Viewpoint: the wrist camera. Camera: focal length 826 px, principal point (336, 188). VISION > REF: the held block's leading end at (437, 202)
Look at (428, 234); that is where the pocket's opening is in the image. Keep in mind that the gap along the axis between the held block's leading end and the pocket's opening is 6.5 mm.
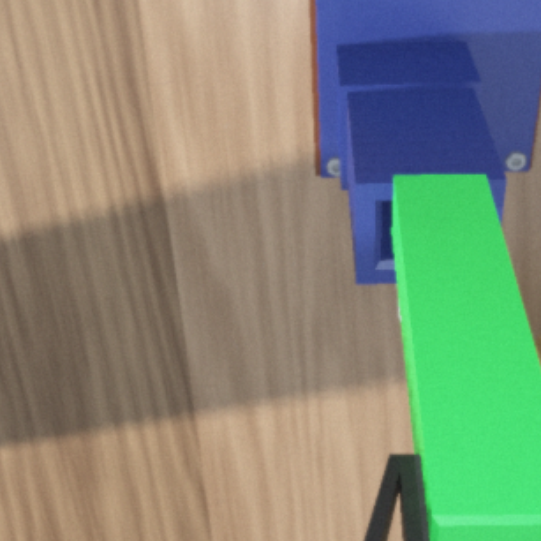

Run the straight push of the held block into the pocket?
Not yet. Move the held block 4 mm left and 14 mm to the far side. Then slide it straight in.

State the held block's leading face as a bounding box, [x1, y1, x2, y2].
[396, 175, 480, 227]

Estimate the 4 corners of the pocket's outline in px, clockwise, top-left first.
(382, 205), (477, 202), (471, 261), (381, 264)

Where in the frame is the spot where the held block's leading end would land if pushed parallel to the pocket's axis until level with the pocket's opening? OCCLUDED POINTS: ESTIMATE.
(433, 186)

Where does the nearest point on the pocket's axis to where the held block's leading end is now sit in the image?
(431, 250)
